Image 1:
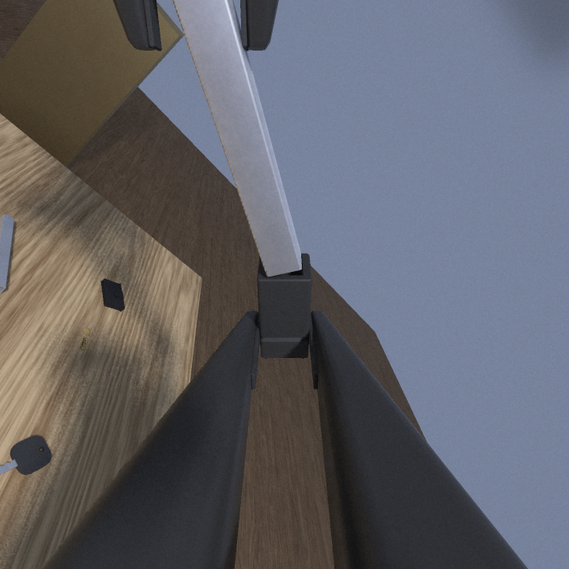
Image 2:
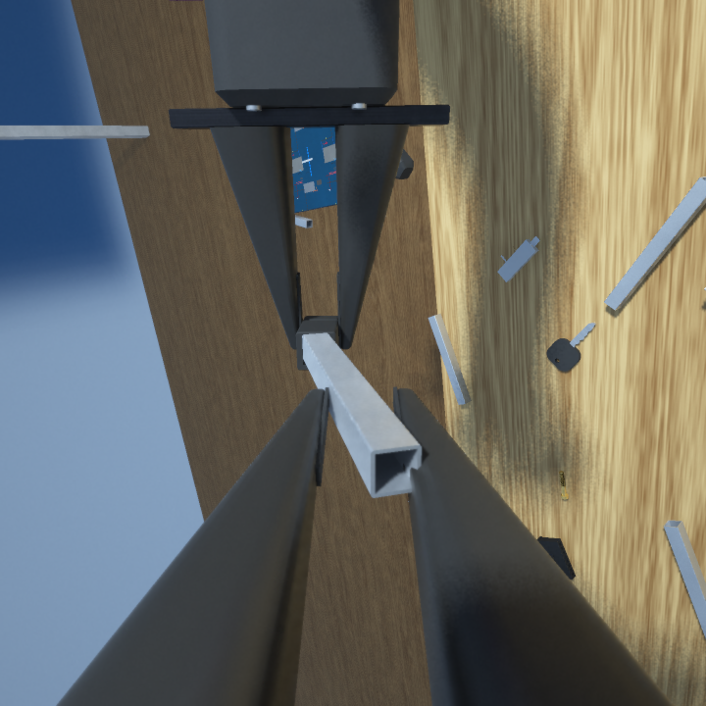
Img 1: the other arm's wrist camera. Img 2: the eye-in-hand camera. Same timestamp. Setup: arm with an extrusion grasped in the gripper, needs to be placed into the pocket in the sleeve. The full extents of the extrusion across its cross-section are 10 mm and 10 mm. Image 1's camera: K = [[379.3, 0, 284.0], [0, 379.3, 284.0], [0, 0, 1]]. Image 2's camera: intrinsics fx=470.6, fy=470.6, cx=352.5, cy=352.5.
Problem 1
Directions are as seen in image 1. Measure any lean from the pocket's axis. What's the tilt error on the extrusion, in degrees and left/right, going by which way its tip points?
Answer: 14° right
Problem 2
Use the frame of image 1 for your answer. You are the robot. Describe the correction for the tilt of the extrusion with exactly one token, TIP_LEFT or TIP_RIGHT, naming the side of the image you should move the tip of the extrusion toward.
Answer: TIP_LEFT
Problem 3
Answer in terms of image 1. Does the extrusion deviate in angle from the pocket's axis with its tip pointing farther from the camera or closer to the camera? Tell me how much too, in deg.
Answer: farther, 1°
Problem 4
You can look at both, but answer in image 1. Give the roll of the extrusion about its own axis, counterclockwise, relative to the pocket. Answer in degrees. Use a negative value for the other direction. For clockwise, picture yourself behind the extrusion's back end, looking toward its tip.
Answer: 0
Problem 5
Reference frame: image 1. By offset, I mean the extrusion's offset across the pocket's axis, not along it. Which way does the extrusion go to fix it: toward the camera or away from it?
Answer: Away from the camera, 2.7 mm.
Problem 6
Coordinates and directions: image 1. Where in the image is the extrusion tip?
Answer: [284, 263]
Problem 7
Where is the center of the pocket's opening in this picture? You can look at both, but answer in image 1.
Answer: [284, 265]
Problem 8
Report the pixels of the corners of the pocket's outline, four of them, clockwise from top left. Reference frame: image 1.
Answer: [267, 256], [301, 256], [303, 275], [265, 275]
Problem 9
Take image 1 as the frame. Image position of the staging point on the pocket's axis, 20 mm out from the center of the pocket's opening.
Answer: [284, 200]
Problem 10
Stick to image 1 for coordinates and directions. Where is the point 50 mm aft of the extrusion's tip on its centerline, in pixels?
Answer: [224, 67]
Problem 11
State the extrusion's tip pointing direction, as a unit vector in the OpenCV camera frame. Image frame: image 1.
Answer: [0.25, 0.79, 0.56]
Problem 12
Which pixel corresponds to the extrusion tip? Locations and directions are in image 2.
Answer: [315, 346]
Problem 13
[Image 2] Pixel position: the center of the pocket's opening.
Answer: [316, 351]
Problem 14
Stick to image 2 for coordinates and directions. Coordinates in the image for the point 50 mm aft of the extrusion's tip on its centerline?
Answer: [344, 391]
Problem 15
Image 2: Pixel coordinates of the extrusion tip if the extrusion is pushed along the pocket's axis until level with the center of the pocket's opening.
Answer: [316, 344]
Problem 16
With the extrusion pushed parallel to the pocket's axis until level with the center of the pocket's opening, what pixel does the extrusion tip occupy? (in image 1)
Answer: [284, 270]
